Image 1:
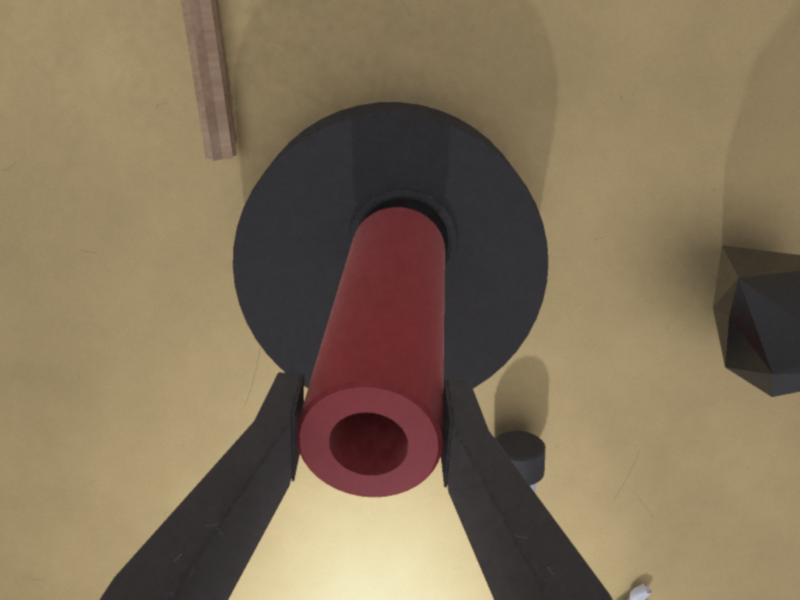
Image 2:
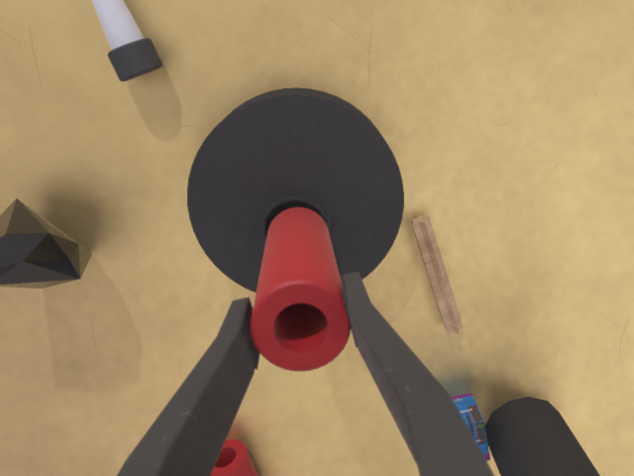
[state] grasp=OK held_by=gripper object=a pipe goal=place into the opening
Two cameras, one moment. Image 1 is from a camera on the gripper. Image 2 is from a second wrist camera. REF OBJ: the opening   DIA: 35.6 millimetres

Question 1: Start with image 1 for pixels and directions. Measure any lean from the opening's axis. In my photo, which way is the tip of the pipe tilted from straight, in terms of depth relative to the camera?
Toward the camera
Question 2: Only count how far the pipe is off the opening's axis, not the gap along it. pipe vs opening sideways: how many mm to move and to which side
2.0 mm, right
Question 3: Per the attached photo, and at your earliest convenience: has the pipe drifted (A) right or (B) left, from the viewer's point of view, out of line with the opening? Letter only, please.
B
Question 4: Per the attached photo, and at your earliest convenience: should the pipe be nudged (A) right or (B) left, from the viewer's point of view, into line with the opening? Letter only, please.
A
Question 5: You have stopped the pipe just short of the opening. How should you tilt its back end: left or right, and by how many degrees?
Right, 4°
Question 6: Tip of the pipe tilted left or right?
Right
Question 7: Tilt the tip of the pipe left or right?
Left
